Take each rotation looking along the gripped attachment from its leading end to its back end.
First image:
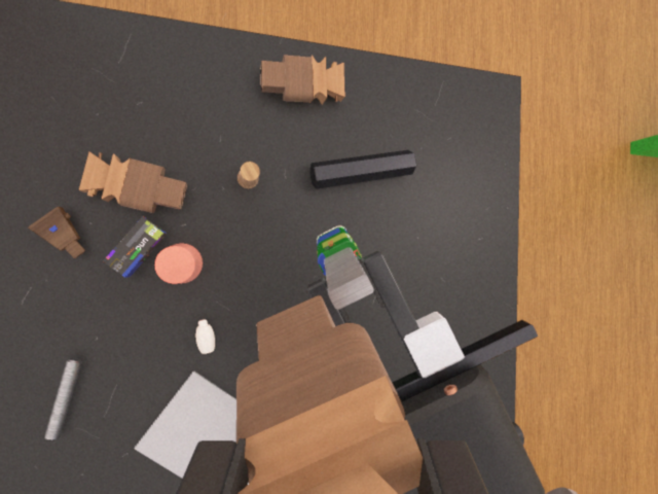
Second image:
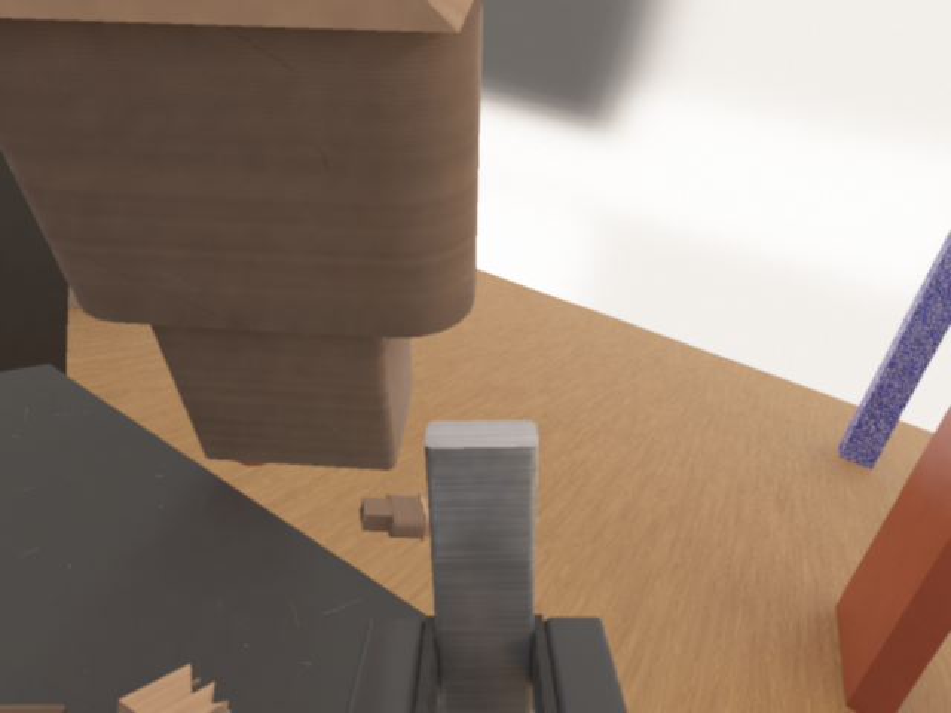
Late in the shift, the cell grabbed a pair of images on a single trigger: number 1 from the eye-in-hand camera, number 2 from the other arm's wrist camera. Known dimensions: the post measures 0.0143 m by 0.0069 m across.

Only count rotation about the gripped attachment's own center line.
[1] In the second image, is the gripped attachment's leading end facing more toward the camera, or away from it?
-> away
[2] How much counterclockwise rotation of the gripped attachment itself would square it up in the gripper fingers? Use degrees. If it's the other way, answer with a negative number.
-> 20.8
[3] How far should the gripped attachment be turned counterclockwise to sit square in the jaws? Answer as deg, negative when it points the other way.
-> 20.8
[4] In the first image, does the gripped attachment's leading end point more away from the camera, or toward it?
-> away
